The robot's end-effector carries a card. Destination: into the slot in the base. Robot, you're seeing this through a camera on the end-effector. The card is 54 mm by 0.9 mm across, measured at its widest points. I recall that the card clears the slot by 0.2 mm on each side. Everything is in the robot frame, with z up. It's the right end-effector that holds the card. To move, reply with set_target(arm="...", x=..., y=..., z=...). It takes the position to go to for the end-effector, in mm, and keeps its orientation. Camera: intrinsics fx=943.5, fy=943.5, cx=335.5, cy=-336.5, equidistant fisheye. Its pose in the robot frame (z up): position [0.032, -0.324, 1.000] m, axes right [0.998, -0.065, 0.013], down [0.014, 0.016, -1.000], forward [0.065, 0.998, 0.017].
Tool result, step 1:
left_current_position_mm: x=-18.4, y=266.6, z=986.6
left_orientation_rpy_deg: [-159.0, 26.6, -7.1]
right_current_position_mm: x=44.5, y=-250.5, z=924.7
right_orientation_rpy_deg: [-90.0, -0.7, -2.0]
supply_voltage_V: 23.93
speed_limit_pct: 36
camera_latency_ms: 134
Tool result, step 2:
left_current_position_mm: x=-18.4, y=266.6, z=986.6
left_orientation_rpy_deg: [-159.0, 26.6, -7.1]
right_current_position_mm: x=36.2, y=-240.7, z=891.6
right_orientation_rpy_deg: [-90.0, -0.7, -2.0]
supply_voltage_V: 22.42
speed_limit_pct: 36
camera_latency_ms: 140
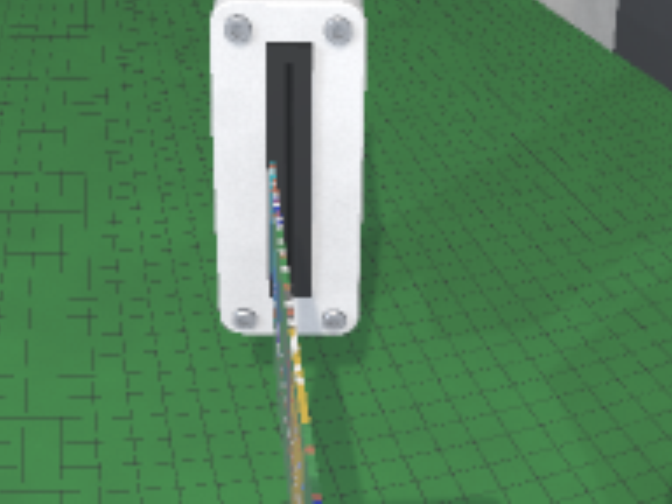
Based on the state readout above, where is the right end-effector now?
x=36.2, y=-240.7, z=891.6
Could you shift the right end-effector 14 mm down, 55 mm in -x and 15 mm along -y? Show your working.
Now at x=36.2, y=-240.7, z=891.6
Move by x=-55.0, y=-15.0, z=-14.0
x: 36.2 - 55.0 = -18.8
y: -240.7 - 15.0 = -255.7
z: 891.6 - 14.0 = 877.6
Answer: set_target(arm="right", x=-18.8, y=-255.7, z=877.6)
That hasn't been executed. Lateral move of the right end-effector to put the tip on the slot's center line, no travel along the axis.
set_target(arm="right", x=38.3, y=-240.8, z=896.2)
